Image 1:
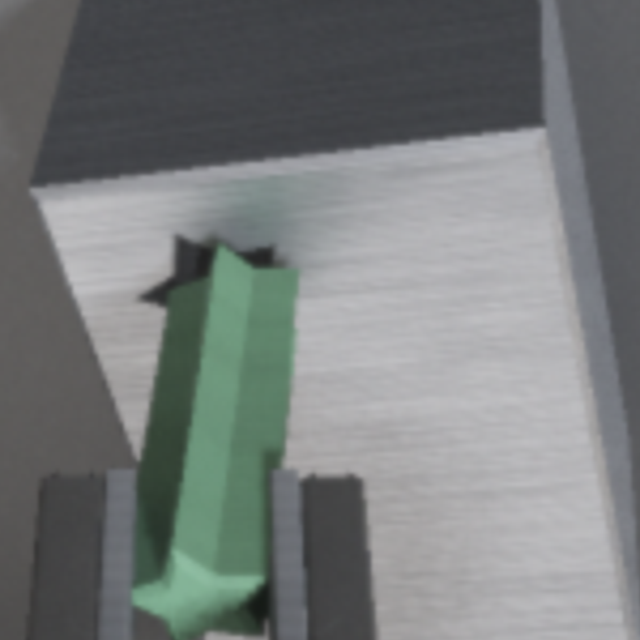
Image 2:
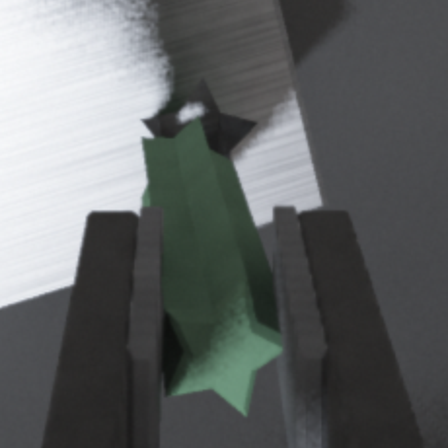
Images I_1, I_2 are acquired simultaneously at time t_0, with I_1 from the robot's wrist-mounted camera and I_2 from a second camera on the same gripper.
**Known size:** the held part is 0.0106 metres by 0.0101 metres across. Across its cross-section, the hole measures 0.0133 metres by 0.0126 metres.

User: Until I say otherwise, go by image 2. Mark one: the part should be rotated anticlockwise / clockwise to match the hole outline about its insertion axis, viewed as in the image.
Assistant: anticlockwise
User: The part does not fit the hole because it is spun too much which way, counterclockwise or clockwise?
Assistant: clockwise
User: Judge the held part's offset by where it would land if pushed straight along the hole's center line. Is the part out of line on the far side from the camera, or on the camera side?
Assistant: On the far side from the camera, 1.1 mm.
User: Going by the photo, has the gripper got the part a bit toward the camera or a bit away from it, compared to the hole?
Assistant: A bit away from the camera, 1.1 mm.
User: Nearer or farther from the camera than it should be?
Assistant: farther
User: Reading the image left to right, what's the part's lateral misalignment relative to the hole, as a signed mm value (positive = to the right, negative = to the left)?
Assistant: -2.3 mm
